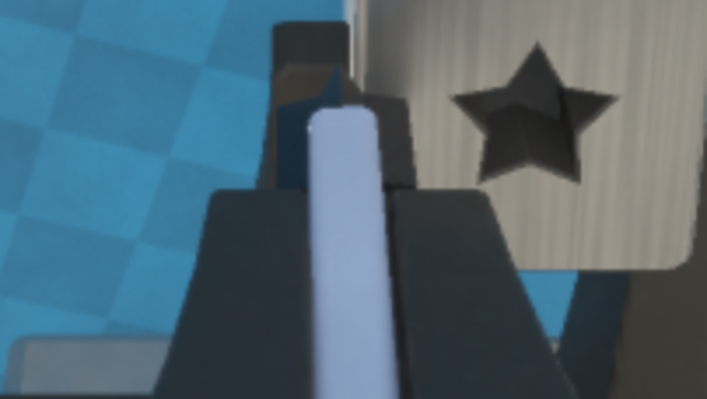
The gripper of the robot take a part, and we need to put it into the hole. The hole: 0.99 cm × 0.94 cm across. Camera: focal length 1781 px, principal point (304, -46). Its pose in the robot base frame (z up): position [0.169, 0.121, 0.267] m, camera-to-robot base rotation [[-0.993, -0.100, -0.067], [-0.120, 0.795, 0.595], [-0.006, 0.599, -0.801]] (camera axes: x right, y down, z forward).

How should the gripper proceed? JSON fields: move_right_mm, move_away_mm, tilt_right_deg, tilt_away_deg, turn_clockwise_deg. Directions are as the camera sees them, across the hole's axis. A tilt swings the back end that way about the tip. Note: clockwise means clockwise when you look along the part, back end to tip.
{"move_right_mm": 11.9, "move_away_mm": 2.2, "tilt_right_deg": 0, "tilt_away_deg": 0, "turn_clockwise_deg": 4}
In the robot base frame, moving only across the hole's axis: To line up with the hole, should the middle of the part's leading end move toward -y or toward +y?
-y
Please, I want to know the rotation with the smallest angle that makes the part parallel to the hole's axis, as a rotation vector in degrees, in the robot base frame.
[0, 0, 0]
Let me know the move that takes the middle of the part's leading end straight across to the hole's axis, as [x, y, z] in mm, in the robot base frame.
[-12.0, -1.2, -0.1]
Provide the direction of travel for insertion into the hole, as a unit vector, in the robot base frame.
[-0.02, 0.23, -0.97]
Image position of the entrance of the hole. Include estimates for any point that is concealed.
(532, 121)
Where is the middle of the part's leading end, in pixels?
(343, 119)
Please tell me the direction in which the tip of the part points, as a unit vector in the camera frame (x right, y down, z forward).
[0.00, -0.40, 0.92]
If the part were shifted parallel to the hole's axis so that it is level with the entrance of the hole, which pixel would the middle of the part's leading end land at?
(343, 118)
